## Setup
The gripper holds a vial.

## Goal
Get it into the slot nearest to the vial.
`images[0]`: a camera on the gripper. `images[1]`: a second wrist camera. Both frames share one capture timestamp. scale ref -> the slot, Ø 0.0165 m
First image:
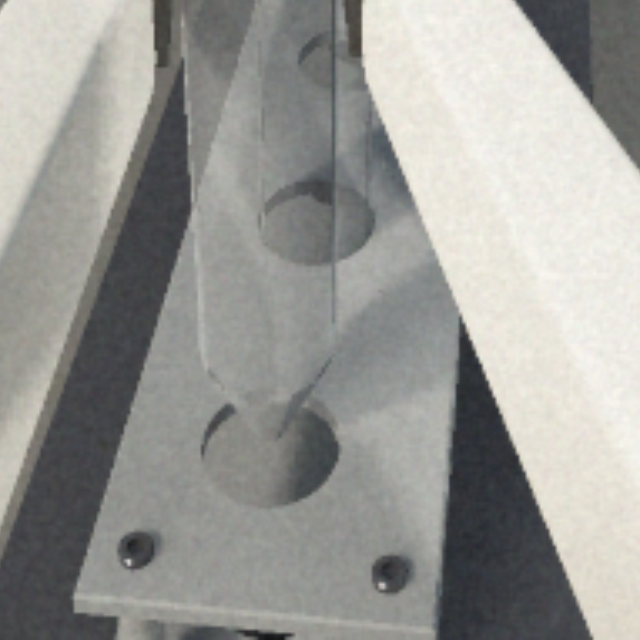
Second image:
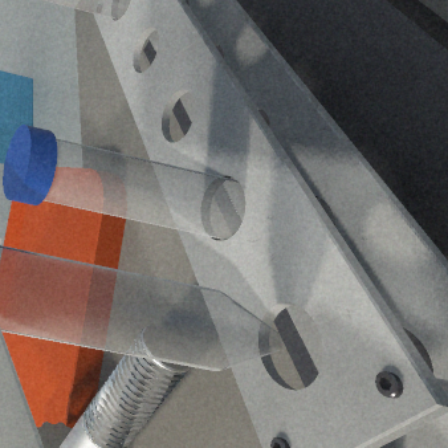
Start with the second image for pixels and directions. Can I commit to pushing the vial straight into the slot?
Yes. It's lined up and straight, so slide it straight in.
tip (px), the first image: (270, 426)
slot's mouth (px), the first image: (271, 444)
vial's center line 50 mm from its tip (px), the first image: (261, 89)
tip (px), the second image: (275, 341)
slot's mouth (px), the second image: (288, 345)
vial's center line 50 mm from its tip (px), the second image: (42, 295)
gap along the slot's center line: 2.6 mm
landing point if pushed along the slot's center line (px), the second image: (287, 343)
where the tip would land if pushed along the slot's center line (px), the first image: (271, 441)
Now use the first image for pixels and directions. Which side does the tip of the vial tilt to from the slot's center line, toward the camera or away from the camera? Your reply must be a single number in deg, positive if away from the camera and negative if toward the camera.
0
